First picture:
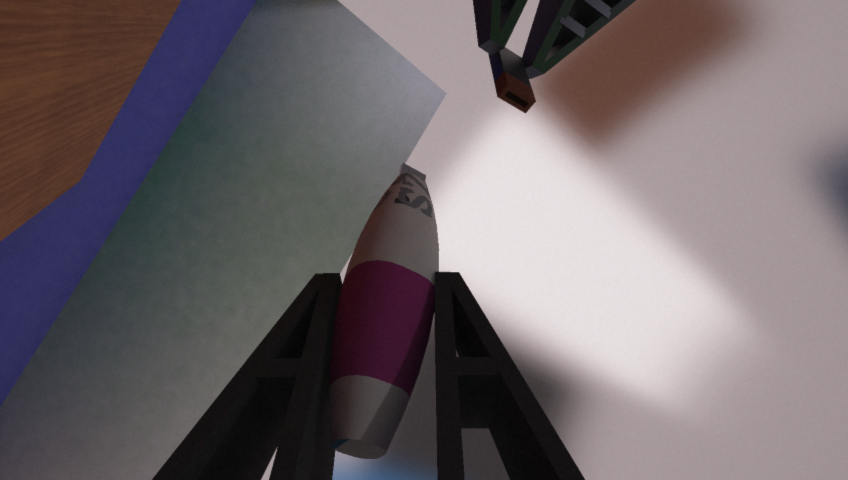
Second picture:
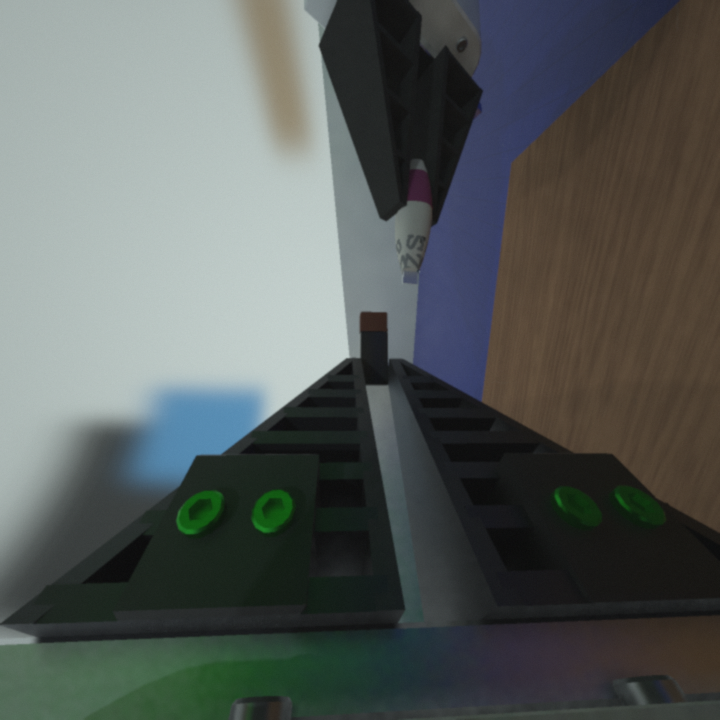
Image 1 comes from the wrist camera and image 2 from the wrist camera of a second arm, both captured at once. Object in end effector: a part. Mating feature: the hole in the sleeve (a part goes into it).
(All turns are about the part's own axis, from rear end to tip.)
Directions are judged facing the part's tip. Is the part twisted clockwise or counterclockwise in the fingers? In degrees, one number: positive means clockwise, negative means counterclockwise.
-31.9

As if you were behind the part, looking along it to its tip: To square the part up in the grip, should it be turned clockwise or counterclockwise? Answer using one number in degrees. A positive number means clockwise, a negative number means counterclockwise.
-31.9

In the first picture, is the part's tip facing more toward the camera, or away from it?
away

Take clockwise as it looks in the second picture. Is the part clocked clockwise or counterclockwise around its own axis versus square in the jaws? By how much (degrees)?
counterclockwise, 31.9 degrees

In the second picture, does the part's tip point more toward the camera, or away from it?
toward
